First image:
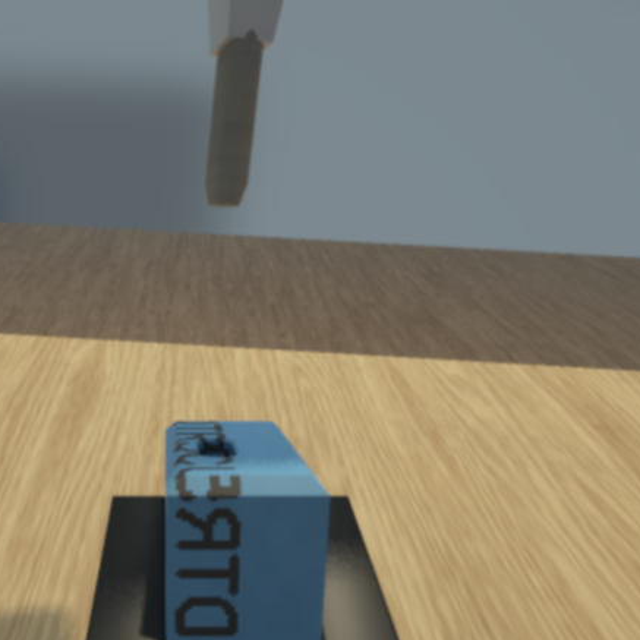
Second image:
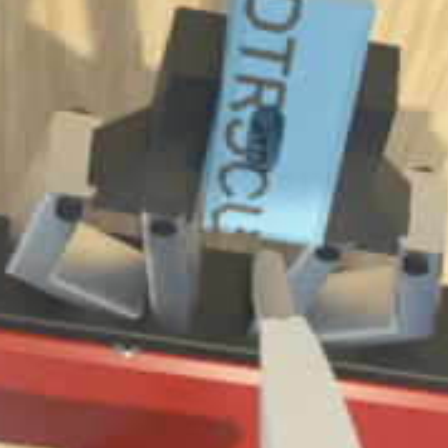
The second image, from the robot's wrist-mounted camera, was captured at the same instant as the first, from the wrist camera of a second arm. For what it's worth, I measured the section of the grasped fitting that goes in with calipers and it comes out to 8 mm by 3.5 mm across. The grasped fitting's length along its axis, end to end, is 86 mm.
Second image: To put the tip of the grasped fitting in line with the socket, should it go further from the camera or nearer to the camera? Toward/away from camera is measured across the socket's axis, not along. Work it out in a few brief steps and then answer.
The second image: tip at (266, 271), socket at (264, 141)
The first image: tip at (223, 205), socket at (216, 447)
Let g be the gap along the axis, d the offset away from the second image's camera, and s the offset to the right in the second image
s ≈ -0.9 mm
In the second image it looks 14.0 mm out along the axis: 0.38 g + 0.92 d + 0.01 s = 14.0
In the first image it looks 26.5 mm out along the axis: 0.97 g - 0.23 d + 0.08 s = 26.5
Solving: g = 28.2 mm, d = 3.6 mm
Answer: Nearer

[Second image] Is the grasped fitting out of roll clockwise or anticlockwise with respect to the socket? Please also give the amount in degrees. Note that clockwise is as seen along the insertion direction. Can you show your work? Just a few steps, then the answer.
Across its tip, its midline runs from (255, 272) to (276, 270)
Matched to the socket, that would run from (255, 270) to (276, 272)
So it's rolled about 10° anticlockwise
Answer: 10 deg anticlockwise

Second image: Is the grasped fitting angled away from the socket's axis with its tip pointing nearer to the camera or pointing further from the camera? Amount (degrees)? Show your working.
If it were straight, the grasped fitting would be seen about 28° from end-on
It's seen about 32° from end-on
Its tail end leans 32 - 28 = 4° further from the camera, so its tip points nearer to the camera
Answer: 4 deg nearer

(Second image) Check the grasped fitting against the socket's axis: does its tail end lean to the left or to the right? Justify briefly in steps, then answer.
Tip at (266, 271)
30 mm back along its center line: (298, 433)
If it were straight, that would be at (275, 419)
The difference has a component of 21.6 px to the right
At about 9.87 px/mm, that's 21.6 / 9.87 = 2.2 mm
Its tail end leans asin(2.2 / 30) = 4° that way, so its tip points to the left
Answer: Right
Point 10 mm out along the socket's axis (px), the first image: (217, 367)
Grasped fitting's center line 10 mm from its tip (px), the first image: (233, 106)
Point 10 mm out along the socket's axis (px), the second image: (266, 174)
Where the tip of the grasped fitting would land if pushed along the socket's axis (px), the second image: (259, 167)
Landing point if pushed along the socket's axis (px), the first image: (218, 454)

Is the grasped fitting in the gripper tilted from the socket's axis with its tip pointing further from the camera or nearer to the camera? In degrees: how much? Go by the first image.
2 deg further

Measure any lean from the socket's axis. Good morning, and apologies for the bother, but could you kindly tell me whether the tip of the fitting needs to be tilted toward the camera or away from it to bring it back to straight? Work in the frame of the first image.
Toward
